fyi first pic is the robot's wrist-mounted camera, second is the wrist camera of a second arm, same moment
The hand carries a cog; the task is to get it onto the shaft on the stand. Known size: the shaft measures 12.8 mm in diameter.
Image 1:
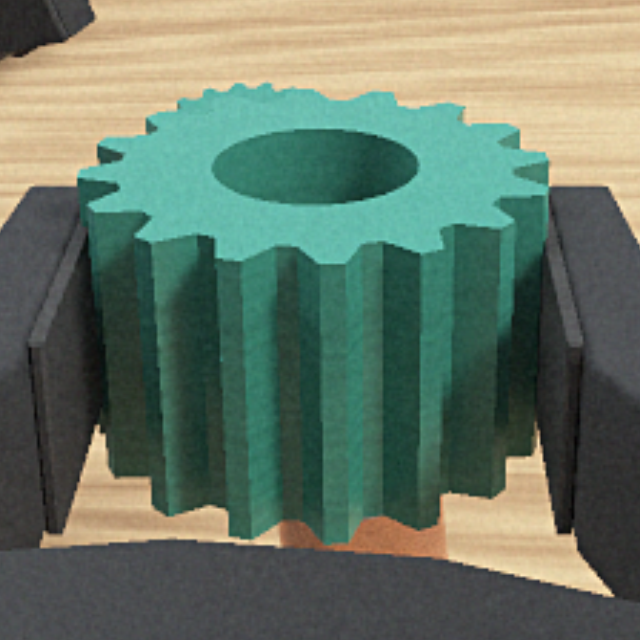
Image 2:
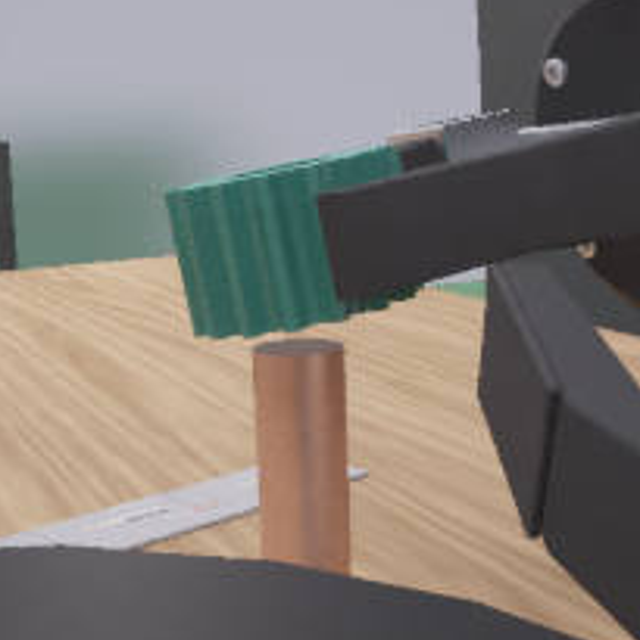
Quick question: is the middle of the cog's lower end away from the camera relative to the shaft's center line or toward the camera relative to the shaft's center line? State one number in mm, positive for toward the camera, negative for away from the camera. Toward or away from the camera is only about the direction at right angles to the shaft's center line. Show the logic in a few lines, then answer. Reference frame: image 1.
Image 1: leading end at (320, 417), shaft at (353, 464)
Image 2: leading end at (308, 310), shaft at (298, 346)
Let g be the gap along the axis, d the offset away from image 1's camera, and s the offset to the right in image 1
s ≈ -2.0 mm
In image 1 it looks 3.7 mm out along the axis: 0.77 g + 0.63 d + 0.01 s = 3.7
In image 2 it looks 4.9 mm out along the axis: 0.98 g - 0.11 d + 0.15 s = 4.9
Solving: g = 5.2 mm, d = -0.5 mm
Answer: 0.5
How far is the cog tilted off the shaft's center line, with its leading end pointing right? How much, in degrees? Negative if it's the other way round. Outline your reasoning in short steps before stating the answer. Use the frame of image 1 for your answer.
Leading end at (320, 417)
10 mm back along its center line: (317, 293)
If it were straight, that would be at (303, 303)
The difference has a component of 15.2 px right
At about 14.24 px/mm, that's 15.2 / 14.24 = 1.1 mm
Its top leans asin(1.1 / 10) = 6° that way, so its leading end points left
Answer: -6
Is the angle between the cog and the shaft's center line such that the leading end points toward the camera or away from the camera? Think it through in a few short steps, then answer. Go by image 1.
Leading end at (320, 417)
10 mm back along its center line: (317, 293)
If it were straight, that would be at (303, 303)
The difference has a component of 9.5 px away from the camera
At about 7.86 px/mm, that's 9.5 / 7.86 = 1.2 mm
Its top leans asin(1.2 / 10) = 7° that way, so its leading end points toward the camera
Answer: toward
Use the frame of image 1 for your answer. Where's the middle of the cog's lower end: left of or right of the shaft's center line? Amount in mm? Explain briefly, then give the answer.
Leading end at (320, 417), shaft at (353, 464)
Gap along the axis ≈ 5.3 mm
Pushed straight on, it lands at (328, 472)
Its miss has a component of 26.8 px left
Scale that way ≈ 13.32 px/mm
Offset = 26.8 / 13.32 = 2.0 mm
Answer: left, 2.0 mm
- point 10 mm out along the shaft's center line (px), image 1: (339, 356)
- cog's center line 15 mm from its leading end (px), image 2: (286, 202)
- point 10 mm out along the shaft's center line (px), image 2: (295, 274)
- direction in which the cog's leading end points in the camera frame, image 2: [0.21, 0.97, 0.14]
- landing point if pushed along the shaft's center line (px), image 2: (310, 348)
